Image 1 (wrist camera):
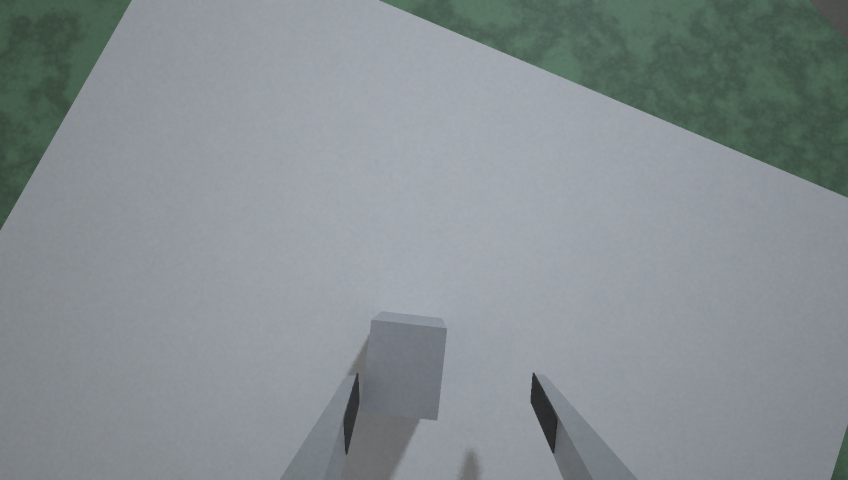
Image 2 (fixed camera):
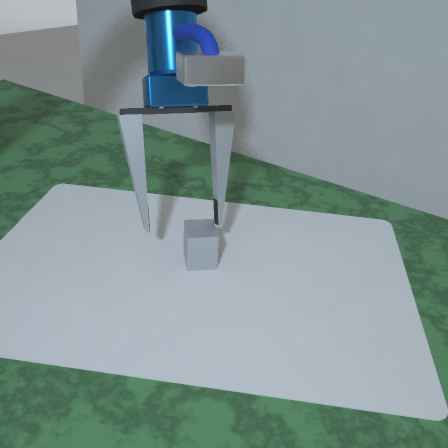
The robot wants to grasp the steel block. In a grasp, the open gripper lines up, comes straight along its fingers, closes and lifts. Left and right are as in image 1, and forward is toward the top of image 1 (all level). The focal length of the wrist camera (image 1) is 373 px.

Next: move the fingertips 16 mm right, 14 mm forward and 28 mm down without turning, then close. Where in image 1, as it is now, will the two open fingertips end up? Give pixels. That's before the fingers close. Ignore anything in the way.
(402, 340) and (546, 340)

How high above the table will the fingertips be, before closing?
10 mm

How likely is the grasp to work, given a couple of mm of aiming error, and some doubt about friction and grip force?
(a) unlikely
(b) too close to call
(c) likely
a

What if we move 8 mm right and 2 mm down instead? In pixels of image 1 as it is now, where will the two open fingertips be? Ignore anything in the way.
(379, 386) and (549, 385)

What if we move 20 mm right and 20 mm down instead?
(409, 375) and (561, 374)
